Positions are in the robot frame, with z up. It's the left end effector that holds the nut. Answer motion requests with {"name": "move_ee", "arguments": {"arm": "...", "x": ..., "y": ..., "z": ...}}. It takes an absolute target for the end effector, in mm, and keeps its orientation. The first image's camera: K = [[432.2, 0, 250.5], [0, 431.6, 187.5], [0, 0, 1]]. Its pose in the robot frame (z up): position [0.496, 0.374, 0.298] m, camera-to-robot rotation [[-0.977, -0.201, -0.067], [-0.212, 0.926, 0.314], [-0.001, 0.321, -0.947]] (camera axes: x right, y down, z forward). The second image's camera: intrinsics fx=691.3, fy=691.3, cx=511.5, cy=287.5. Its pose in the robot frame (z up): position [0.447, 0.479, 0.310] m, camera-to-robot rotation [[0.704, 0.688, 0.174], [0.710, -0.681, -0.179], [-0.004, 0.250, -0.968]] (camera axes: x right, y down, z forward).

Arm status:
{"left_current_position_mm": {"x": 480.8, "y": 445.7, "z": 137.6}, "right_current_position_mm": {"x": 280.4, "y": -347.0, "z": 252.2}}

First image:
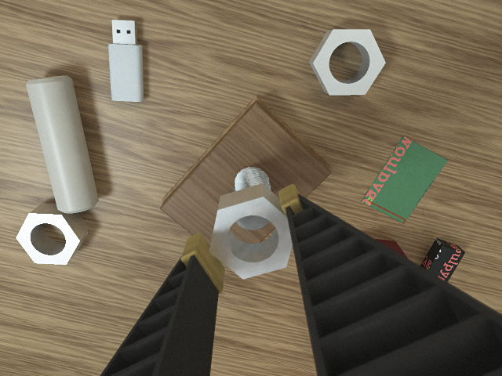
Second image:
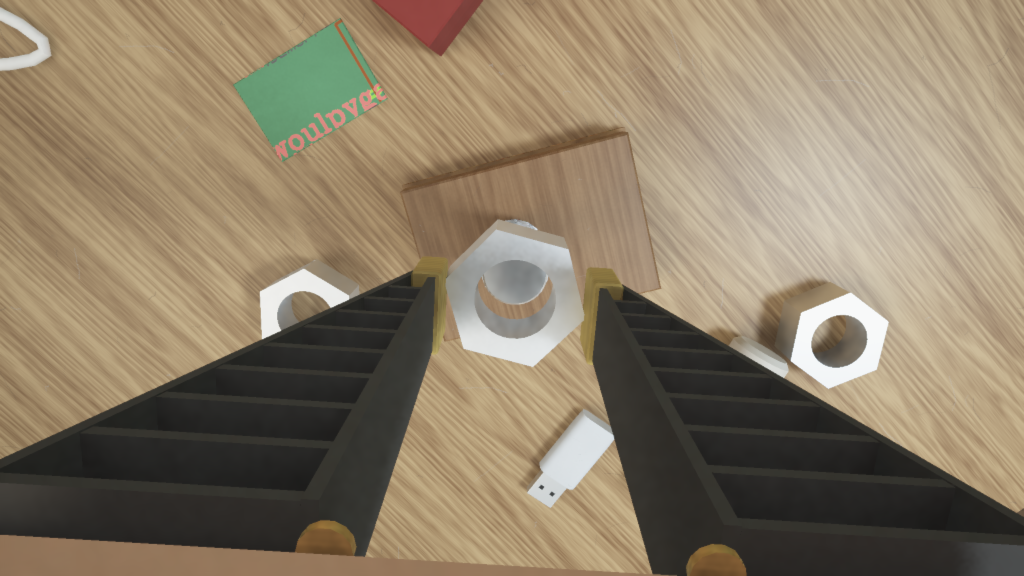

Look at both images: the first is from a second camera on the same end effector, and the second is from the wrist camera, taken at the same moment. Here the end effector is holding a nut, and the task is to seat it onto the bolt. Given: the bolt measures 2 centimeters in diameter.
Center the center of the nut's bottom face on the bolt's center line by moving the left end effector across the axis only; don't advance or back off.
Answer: {"name": "move_ee", "arguments": {"arm": "left", "x": 480.8, "y": 445.6, "z": 137.6}}
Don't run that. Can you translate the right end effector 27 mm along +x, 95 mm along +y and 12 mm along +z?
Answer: {"name": "move_ee", "arguments": {"arm": "right", "x": 307.4, "y": -252.0, "z": 264.2}}
